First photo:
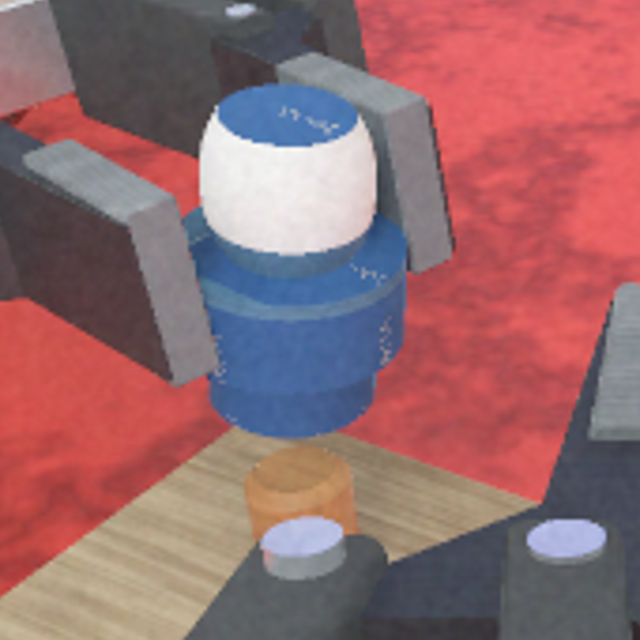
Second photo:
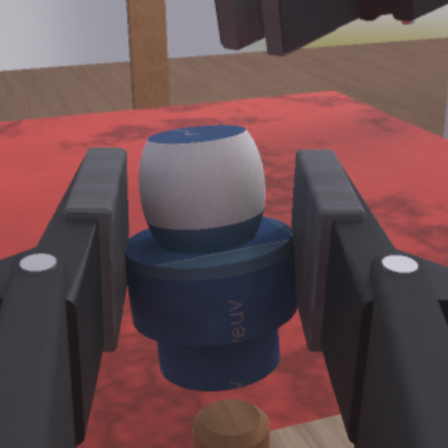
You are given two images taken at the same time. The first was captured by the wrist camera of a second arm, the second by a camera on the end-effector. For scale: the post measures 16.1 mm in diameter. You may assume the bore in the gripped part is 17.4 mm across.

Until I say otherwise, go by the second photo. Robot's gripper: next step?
Tilt the gripped part's top 4 degrees right and 6 degrees toward the camera, pivoting on its leading end. Shift the gripped part 1.9 mm right. Then guide it straight on.

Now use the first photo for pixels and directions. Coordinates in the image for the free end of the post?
(295, 469)

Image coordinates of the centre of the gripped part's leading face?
(293, 390)

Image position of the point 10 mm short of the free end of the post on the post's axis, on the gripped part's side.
(286, 416)

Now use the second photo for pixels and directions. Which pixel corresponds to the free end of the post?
(230, 416)

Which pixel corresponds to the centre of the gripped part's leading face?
(220, 361)

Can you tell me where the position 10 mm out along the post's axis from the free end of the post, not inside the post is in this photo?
(230, 375)

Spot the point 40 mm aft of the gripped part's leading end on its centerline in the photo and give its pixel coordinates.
(200, 166)

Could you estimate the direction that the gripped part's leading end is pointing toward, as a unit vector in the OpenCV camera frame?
[0.10, 0.97, 0.24]

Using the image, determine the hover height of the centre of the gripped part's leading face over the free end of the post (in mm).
13.6 mm

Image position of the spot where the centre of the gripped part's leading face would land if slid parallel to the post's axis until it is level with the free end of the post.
(221, 417)

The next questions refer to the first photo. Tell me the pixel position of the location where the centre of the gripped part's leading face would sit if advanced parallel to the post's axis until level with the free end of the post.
(305, 462)

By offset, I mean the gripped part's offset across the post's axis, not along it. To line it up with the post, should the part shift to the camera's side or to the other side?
the camera's side

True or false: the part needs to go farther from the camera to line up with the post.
False
